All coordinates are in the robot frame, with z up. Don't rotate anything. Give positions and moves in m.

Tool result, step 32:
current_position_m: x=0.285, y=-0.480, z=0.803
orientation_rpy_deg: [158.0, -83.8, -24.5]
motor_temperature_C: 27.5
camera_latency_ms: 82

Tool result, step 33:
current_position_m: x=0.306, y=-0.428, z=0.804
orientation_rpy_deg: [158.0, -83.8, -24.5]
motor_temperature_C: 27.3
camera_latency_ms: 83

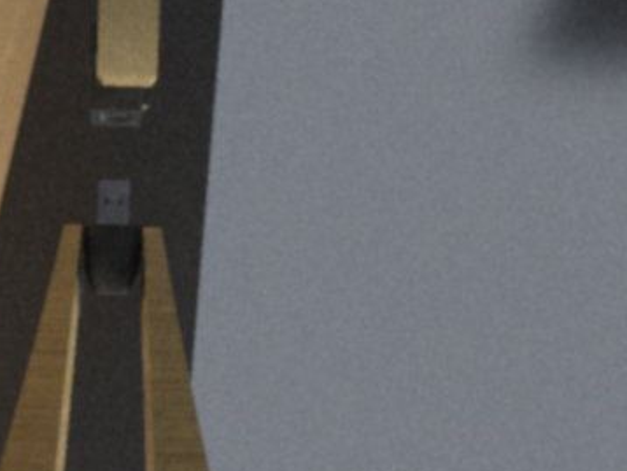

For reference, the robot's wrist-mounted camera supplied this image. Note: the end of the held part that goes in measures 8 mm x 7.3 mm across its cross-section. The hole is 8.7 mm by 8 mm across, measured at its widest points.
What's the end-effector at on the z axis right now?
0.804 m
